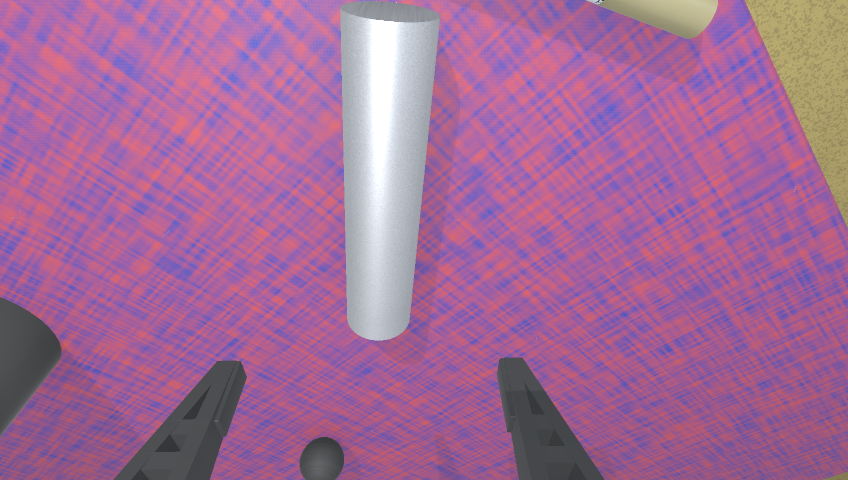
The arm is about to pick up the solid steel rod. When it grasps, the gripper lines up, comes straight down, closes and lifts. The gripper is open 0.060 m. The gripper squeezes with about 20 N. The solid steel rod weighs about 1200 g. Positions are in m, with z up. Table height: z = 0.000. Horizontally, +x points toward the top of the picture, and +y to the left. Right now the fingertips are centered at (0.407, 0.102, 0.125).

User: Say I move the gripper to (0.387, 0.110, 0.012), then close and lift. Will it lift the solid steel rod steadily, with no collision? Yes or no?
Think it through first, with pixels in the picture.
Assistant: Open fingertips: (310, 193) and (438, 193)
Their height above the table: 0.012 m
Way in: clear.
The fingers overlap it by 0.023 m from their tips.
Width at the pads: 0.035 m
Once gripped, the pads press on it about 5° from head-on.
Weight: about 1200 g
Center of mass: (383, 198), 0.001 m horizontally from the middle of where it's gripped
The pads can hold that.
Answer: Yes

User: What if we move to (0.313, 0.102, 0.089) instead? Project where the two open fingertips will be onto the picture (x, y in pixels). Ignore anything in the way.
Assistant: (323, 434) and (462, 432)

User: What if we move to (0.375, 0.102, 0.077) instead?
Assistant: (305, 314) and (469, 312)

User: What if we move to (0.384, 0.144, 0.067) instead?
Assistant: (192, 279) and (354, 278)

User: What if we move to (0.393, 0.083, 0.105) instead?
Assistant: (341, 340) and (546, 339)

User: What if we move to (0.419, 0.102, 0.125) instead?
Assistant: (230, 334) and (503, 332)

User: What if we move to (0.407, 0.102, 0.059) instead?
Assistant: (300, 213) and (469, 213)

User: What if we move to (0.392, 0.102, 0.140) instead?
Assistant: (241, 464) and (501, 460)

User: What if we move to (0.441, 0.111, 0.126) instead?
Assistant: (147, 264) and (468, 262)
